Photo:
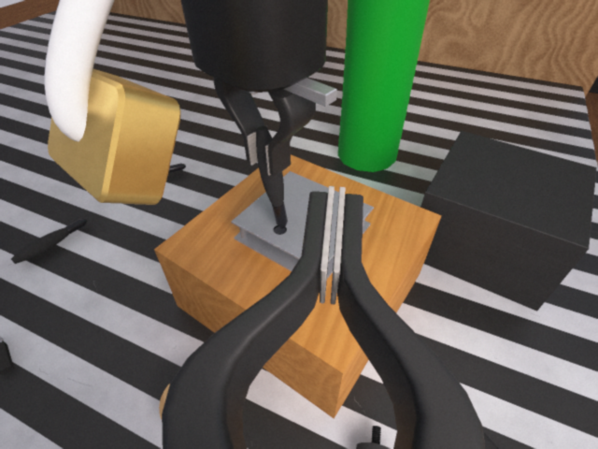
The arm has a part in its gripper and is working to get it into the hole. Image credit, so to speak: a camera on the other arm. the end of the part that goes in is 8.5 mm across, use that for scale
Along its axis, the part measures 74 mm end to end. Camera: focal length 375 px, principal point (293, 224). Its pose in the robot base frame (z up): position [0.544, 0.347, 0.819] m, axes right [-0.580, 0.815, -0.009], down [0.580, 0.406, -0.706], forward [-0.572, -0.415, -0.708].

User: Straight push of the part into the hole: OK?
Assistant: Not yet. Tilt the part's top 8° right and 8° to the near side, pivoting on its tip. Shift the part 2.1 mm left and 1.8 mm to the near side. Then push it straight in.
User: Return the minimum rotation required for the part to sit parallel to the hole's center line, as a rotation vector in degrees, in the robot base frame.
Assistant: [-11, 1, 0]
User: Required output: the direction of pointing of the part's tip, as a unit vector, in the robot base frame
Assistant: [0.02, 0.19, -0.98]
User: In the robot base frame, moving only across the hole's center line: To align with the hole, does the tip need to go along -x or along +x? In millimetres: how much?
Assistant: +x, 2.7 mm
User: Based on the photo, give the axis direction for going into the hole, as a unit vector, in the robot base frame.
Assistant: [0.00, 0.00, -1.00]
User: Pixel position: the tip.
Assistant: (282, 226)
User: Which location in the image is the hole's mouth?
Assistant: (280, 229)
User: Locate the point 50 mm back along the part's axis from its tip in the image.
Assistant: (269, 164)
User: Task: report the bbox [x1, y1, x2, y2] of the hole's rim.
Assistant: [273, 224, 286, 234]
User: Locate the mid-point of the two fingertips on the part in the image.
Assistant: (268, 164)
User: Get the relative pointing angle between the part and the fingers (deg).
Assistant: 11°
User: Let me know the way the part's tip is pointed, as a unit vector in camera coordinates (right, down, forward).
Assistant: [0.15, 0.78, 0.61]
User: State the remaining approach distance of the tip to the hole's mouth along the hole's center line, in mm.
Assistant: 0.9 mm
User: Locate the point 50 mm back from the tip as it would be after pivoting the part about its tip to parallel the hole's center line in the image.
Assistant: (280, 169)
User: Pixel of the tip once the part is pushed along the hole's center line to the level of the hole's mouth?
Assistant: (282, 227)
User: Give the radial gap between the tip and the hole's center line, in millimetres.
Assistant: 2.8 mm
